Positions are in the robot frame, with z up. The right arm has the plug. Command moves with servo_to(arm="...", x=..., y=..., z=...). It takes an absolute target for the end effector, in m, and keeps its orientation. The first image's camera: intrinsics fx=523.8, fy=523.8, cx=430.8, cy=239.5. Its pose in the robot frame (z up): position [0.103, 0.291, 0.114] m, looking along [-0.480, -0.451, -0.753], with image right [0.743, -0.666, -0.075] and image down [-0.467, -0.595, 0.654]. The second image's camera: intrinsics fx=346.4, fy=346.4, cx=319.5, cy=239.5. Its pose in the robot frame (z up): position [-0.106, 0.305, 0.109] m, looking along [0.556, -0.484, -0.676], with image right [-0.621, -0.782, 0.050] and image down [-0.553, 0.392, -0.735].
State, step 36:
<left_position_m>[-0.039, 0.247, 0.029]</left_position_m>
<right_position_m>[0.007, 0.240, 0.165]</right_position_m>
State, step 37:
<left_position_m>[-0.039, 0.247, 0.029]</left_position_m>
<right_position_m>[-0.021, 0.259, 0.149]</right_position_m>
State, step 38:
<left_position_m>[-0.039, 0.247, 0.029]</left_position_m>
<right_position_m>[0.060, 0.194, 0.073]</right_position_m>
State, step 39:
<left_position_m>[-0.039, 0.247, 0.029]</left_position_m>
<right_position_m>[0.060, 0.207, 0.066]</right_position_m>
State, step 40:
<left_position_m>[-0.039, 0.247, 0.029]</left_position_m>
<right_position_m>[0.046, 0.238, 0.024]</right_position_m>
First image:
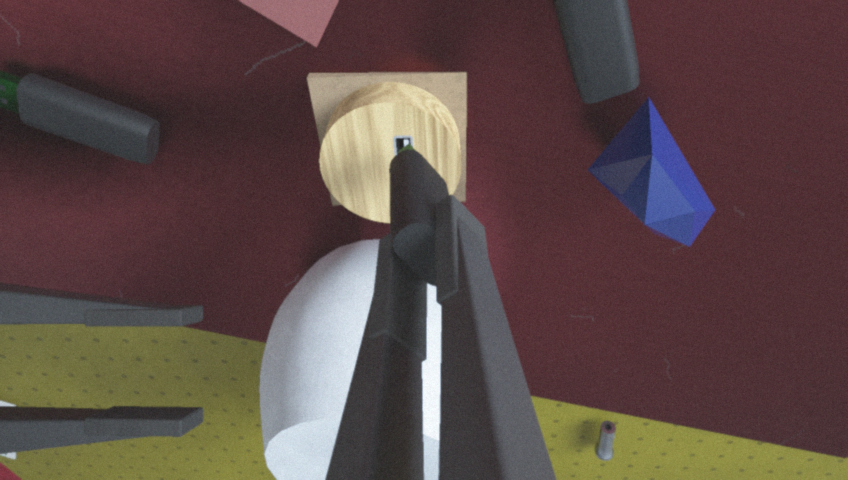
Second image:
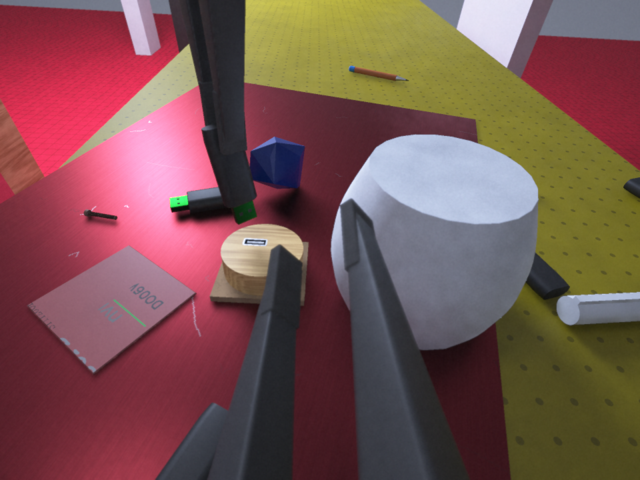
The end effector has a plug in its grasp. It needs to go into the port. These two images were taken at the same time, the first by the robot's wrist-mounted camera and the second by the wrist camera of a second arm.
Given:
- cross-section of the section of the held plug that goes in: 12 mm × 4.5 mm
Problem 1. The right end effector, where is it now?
[0.046, 0.238, 0.024]
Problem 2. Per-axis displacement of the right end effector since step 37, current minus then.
[0.067, -0.021, -0.125]
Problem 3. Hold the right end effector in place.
servo_to(arm="right", x=0.046, y=0.238, z=0.024)
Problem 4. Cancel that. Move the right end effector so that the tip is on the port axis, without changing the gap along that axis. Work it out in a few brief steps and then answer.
Now at [0.046, 0.238, 0.024]
Move by [-0.007, -0.001, 0.000]
x: 0.046 - 0.007 = 0.039
y: 0.238 - 0.001 = 0.237
z: 0.024 + 0.000 = 0.024
So: servo_to(arm="right", x=0.039, y=0.237, z=0.024)
